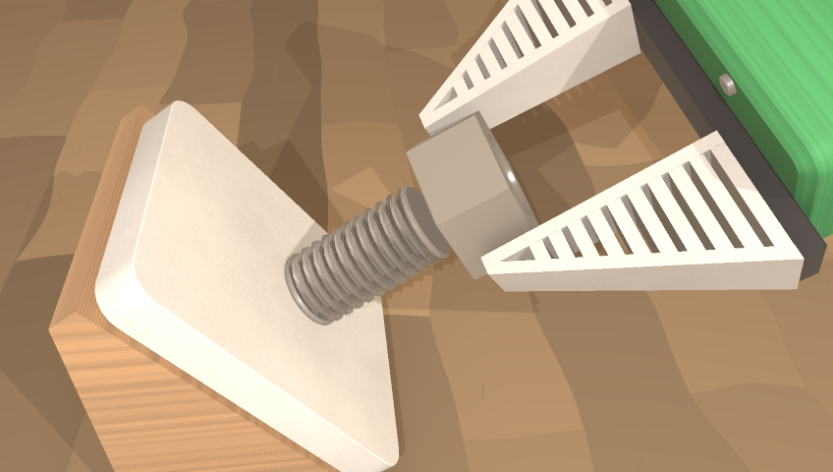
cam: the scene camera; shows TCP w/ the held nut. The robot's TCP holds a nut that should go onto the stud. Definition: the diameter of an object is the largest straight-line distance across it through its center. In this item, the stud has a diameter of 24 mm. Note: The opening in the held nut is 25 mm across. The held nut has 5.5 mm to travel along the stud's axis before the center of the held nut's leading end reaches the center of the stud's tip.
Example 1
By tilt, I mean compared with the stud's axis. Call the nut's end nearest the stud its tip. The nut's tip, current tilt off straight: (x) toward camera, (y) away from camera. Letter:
x

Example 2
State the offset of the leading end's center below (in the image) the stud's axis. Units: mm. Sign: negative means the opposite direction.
-0.3

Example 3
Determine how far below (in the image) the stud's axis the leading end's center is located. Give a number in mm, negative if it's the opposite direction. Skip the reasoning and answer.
-0.3

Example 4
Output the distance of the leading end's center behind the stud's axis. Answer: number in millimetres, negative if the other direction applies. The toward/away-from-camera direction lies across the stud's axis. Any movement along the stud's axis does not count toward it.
0.0

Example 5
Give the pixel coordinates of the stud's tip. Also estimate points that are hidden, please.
[428, 220]

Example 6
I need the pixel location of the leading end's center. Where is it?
[444, 209]

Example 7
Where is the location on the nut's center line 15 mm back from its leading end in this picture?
[492, 184]

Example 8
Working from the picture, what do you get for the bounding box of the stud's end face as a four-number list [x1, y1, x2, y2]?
[406, 186, 449, 253]

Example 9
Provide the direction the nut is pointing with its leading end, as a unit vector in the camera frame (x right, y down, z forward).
[-0.87, 0.44, 0.22]

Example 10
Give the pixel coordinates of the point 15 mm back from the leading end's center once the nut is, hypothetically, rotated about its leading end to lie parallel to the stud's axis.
[490, 181]

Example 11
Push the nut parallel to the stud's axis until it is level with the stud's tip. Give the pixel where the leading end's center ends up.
[427, 219]
